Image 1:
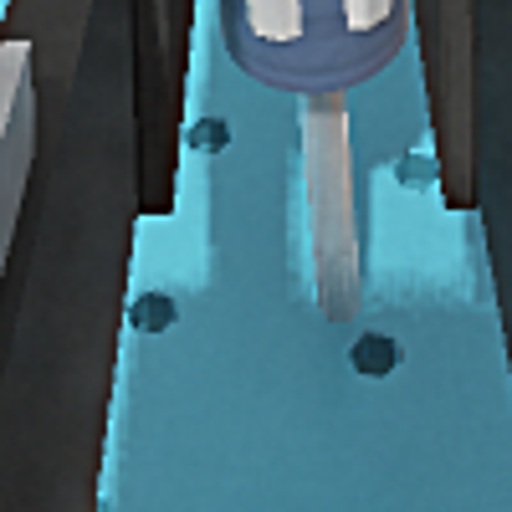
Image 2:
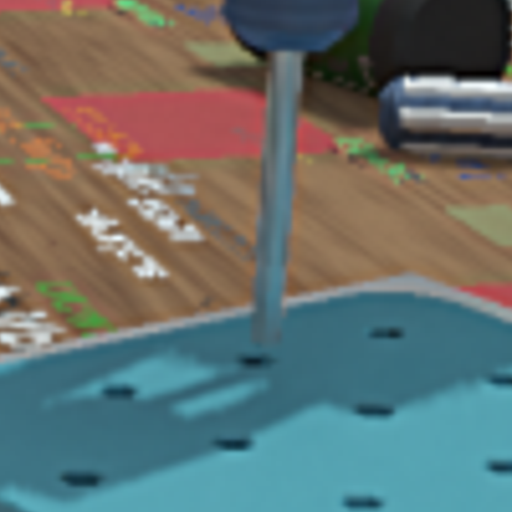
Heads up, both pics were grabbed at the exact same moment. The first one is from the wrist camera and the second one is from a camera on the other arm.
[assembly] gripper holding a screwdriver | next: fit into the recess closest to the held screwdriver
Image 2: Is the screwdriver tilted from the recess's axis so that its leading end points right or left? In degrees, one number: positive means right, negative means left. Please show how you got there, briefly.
Leading end at [265, 342]
30 mm back along its center line: [283, 96]
If it were straight, that would be at [278, 95]
The difference has a component of 5.0 px right
At about 8.7 px/mm, that's 5.0 / 8.7 = 0.6 mm
Its top leans asin(0.6 / 30) = 1° that way, so its leading end points left
Answer: -1
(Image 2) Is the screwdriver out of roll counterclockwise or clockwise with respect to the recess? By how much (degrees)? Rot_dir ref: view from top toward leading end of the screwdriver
Can't tell exactly from this view: probably between 4° counterclockwise and 34° counterclockwise. I'd look again from closer, or from another side.
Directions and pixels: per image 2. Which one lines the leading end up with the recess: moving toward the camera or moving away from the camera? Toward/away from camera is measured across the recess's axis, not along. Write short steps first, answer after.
Image 2: leading end at [265, 342], recess at [255, 360]
Image 1: leading end at [340, 307], recess at [375, 352]
Let g be the gap along the axis, d the offset away from image 2's camera, and s the offset to the right in image 2
s ≈ 1.1 mm
In image 2 it looks 2.2 mm out along the axis: 0.95 g + 0.31 d = 2.2
In image 1 it looks 3.9 mm out along the axis: 0.55 g - 0.67 d - 0.51 s = 3.9
Solving: g = 3.5 mm, d = -3.8 mm
Answer: away
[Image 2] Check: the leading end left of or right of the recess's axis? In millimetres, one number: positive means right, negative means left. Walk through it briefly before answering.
Leading end at [265, 342], recess at [255, 360]
Gap along the axis ≈ 3.5 mm
Pushed straight in, it lands at [264, 370]
Its miss has a component of 9.2 px right
Scale that way ≈ 8.37 px/mm
Offset = 9.2 / 8.37 = 1.1 mm
Answer: 1.1
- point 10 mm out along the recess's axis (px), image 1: [374, 287]
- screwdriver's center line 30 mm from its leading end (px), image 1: [321, 93]
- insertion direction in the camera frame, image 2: [-0.02, 0.95, 0.31]
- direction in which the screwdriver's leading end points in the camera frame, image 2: [-0.04, 0.94, 0.34]
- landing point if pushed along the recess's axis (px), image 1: [341, 330]
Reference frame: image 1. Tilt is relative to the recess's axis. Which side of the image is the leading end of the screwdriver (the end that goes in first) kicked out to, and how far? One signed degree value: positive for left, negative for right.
-2°
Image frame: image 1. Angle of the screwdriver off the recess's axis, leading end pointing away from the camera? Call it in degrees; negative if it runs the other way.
0
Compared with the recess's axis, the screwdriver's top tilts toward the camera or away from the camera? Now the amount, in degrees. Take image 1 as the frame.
0°
